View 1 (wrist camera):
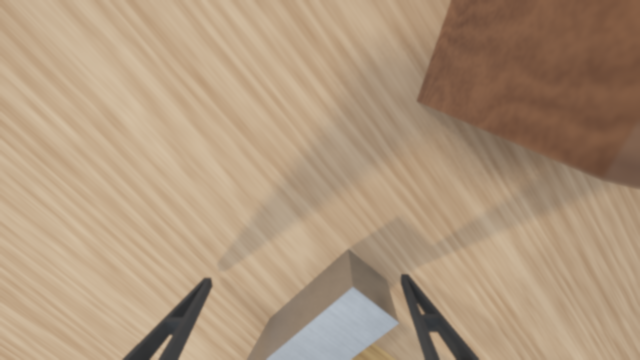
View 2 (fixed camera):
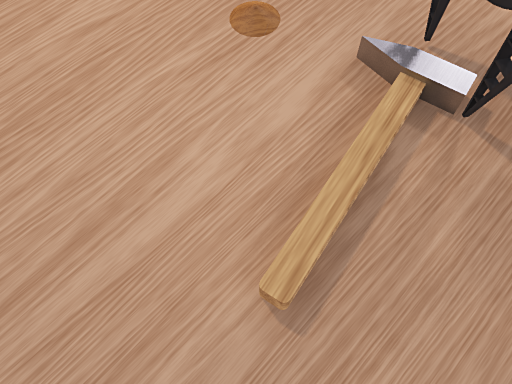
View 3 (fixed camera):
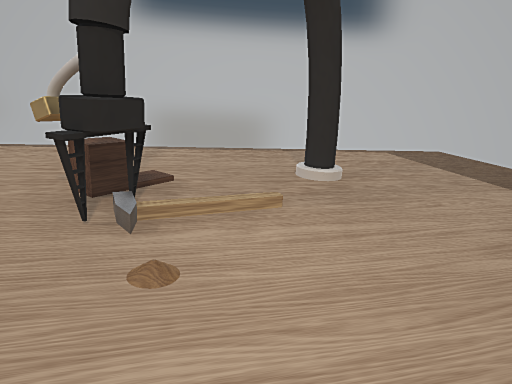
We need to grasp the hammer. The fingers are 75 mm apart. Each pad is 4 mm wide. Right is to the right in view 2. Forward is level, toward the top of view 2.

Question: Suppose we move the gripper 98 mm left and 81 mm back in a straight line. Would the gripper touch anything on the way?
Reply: Yes.
